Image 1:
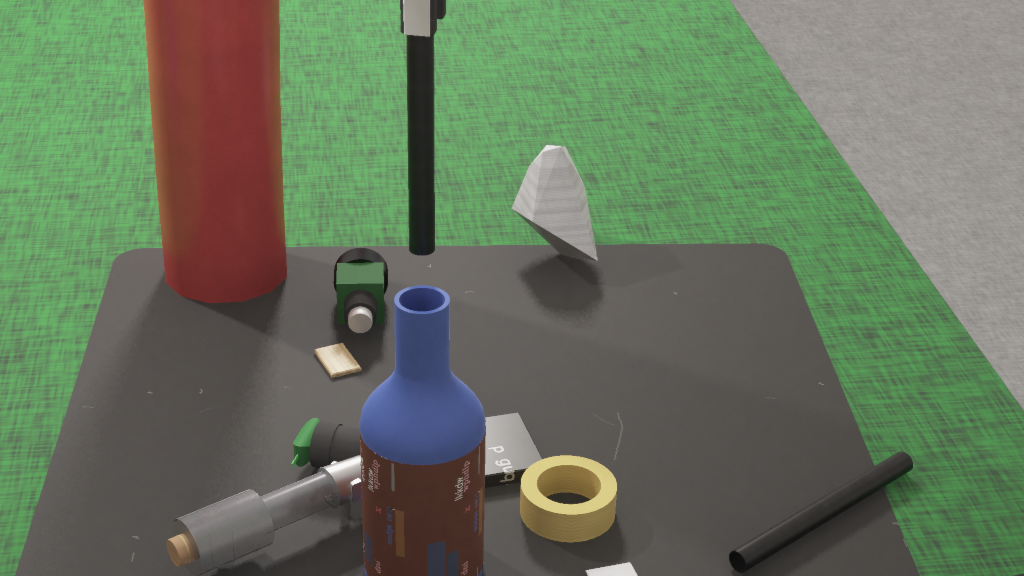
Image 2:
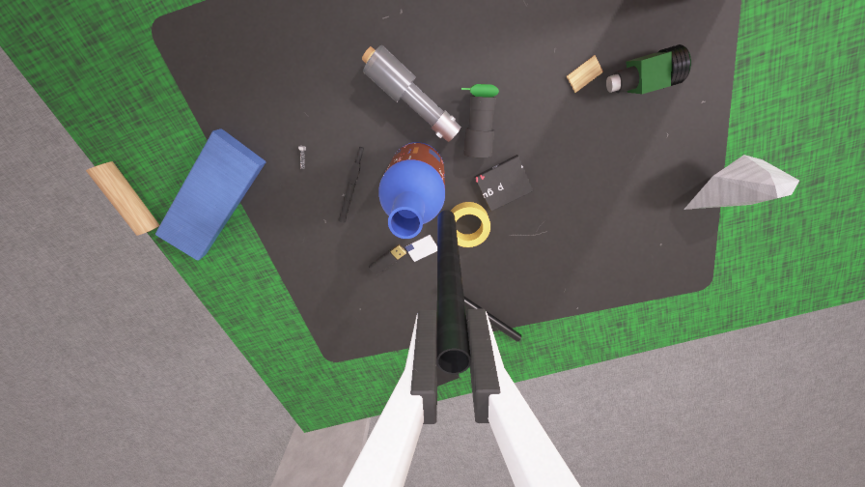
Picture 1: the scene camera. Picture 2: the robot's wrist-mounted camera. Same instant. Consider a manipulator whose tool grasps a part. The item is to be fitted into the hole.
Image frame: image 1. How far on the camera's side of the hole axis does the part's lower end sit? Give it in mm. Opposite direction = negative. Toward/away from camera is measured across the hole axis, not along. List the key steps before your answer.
Image 1: tip at (421, 249), hole at (422, 299)
Image 2: tip at (446, 218), hole at (405, 223)
Let g be the gap along the axis, d the offset away from image 1's camera, and s the offset to the right in image 1
s ≈ 0.1 mm
In image 1 it looks 20.1 mm out along the axis: 0.86 g + 0.51 d = 20.1
In image 2 it looks 23.1 mm across the axis (right is positive): 0.88 d + 0.48 s = 23.1
Solving: g = 7.8 mm, d = 26.2 mm
Answer: -26.2

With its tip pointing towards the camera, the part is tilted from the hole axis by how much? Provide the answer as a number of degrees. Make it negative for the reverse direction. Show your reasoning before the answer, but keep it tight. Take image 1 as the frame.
If it were straight, the part would be seen about 61° from end-on
It's seen about 61° from end-on
Its tail end leans 61 - 61 = 0°
Answer: 0

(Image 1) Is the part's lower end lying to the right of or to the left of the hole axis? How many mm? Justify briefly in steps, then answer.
Tip at (421, 249), hole at (422, 299)
Gap along the axis ≈ 7.7 mm
Pushed straight in, it lands at (422, 266)
Its miss has a component of 0.3 px to the right
Scale that way ≈ 2.53 px/mm
Offset = 0.3 / 2.53 = 0.1 mm
Answer: 0.1 mm right
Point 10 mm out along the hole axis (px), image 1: (421, 277)
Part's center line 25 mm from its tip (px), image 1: (421, 193)
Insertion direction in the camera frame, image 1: [-0.02, 0.86, 0.51]
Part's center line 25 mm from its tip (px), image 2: (447, 235)
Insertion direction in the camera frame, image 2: [0.01, -0.45, 0.90]
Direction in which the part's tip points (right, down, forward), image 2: [0.01, -0.44, 0.90]
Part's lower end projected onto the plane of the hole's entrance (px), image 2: (446, 213)
